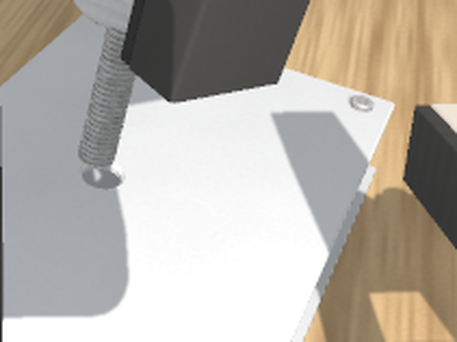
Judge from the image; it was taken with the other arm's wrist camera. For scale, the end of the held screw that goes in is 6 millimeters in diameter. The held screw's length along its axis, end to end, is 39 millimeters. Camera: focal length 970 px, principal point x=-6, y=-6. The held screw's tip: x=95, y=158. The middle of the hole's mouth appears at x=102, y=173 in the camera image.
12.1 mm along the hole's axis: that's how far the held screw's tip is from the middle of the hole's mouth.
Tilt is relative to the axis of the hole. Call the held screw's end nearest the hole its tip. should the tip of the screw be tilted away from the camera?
yes

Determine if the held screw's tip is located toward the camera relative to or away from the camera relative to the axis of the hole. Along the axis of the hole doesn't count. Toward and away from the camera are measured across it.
Toward

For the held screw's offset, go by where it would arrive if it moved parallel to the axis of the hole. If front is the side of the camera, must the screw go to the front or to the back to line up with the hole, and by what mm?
To the back, 11.9 mm.

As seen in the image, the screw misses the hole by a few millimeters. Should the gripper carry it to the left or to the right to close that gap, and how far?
To the right, 1.4 mm

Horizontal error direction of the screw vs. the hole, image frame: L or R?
L

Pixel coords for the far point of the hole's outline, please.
x=103, y=162

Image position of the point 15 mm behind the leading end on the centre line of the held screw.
x=115, y=77

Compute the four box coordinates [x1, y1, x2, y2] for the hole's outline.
[82, 161, 121, 186]

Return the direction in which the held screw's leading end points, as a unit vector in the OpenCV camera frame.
[-0.15, 0.89, 0.42]

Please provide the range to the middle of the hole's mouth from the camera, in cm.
17.4 cm

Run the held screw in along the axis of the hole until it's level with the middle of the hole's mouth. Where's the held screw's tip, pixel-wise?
x=88, y=217

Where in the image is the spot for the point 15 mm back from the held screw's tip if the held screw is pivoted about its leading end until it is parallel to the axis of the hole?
x=105, y=78
